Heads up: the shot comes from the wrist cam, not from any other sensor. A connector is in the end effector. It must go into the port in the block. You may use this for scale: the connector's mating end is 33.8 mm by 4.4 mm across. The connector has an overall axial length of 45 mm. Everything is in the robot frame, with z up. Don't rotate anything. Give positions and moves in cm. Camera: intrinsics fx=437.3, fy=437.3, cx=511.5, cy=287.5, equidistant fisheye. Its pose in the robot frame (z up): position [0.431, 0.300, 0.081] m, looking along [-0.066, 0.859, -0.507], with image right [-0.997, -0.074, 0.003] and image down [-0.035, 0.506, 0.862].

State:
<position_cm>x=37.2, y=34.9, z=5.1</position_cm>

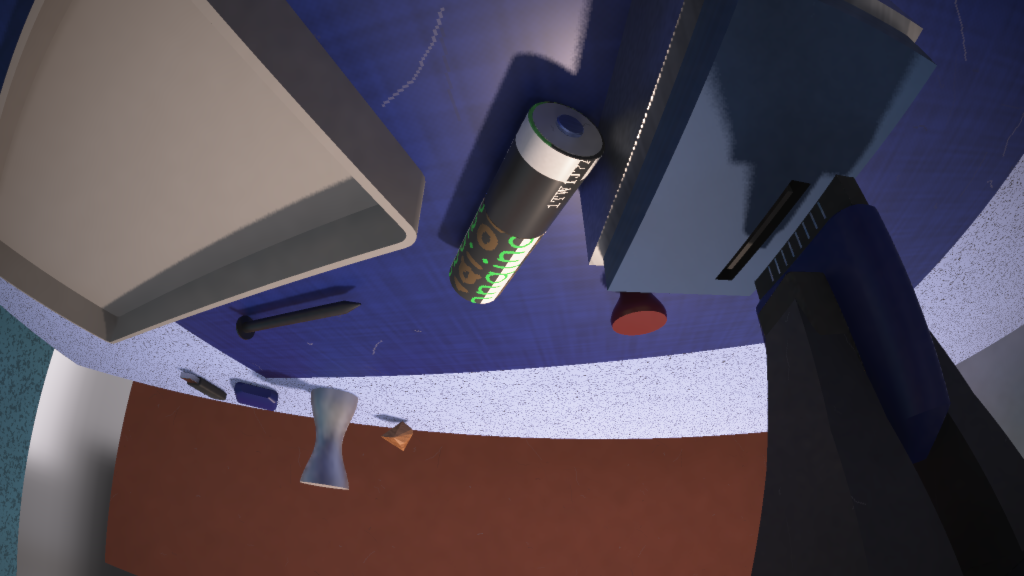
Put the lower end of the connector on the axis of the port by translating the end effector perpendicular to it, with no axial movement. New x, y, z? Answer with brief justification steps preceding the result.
Now at x=37.2, y=34.9, z=5.1
Move by x=0.3, y=0.9, z=0.0
x: 37.2 + 0.3 = 37.5
y: 34.9 + 0.9 = 35.8
z: 5.1 + 0.0 = 5.1
=> x=37.5, y=35.8, z=5.1
